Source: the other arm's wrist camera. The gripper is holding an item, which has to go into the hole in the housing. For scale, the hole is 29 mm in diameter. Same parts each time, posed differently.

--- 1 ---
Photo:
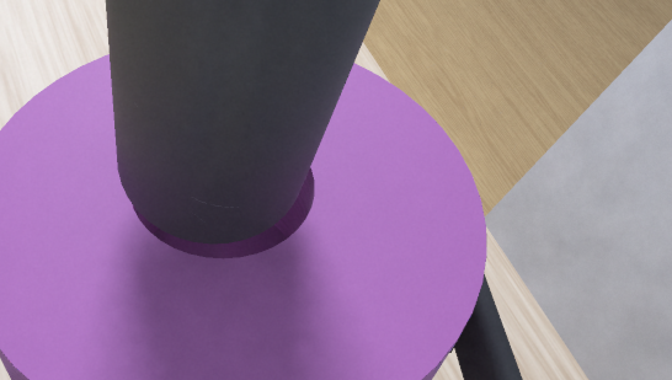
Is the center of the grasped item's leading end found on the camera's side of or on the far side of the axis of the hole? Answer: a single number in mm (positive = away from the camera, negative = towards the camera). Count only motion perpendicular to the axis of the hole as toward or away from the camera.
-1.4
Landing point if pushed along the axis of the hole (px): (210, 189)

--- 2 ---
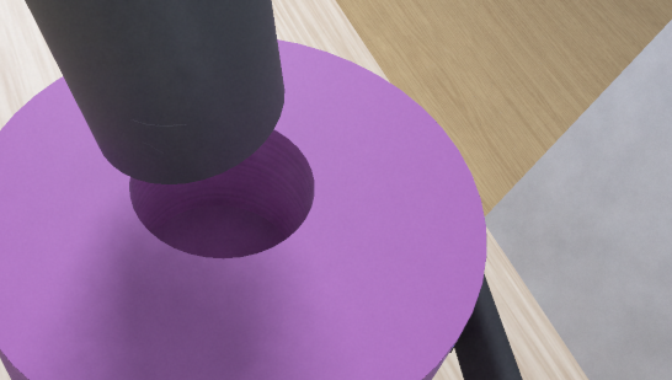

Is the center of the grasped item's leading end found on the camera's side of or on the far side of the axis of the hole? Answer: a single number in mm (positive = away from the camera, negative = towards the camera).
+2.5
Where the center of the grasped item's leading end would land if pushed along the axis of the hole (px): (188, 171)

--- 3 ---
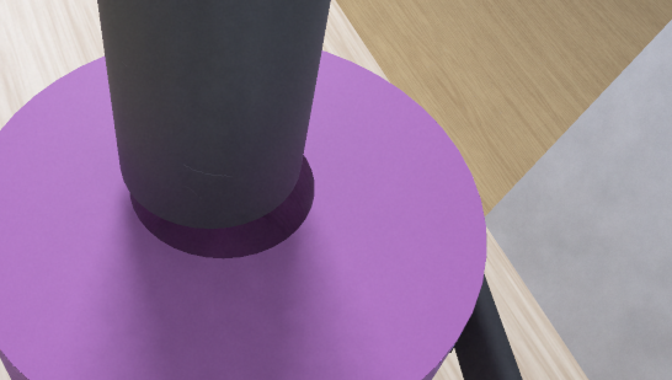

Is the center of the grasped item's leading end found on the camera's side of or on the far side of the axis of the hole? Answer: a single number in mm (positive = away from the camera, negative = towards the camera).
+1.6
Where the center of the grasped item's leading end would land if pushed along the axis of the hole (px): (209, 174)

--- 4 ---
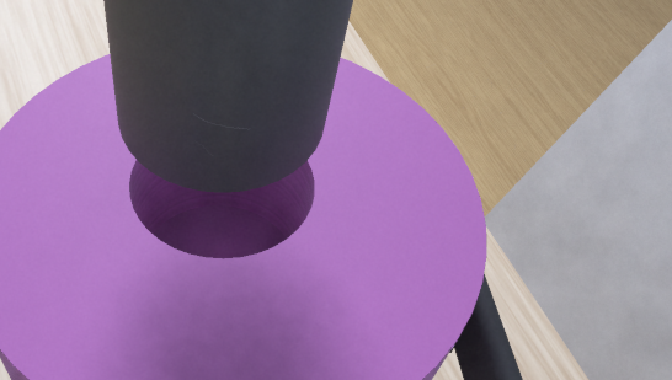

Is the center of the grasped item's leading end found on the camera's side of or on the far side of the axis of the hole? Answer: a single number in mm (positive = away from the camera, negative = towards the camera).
-2.5
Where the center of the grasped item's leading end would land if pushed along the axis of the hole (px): (217, 195)

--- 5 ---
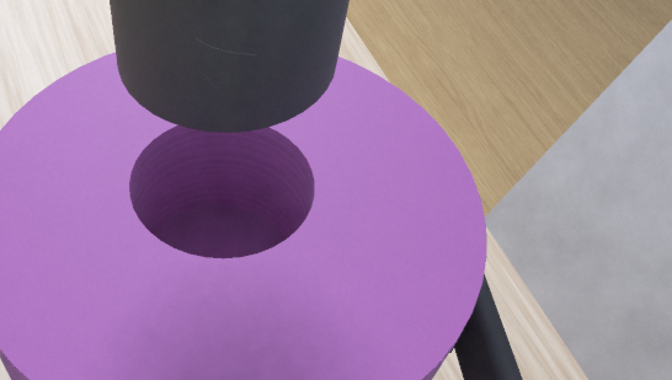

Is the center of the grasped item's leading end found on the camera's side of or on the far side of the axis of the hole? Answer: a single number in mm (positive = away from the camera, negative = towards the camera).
-0.2
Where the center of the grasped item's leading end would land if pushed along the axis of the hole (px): (220, 183)
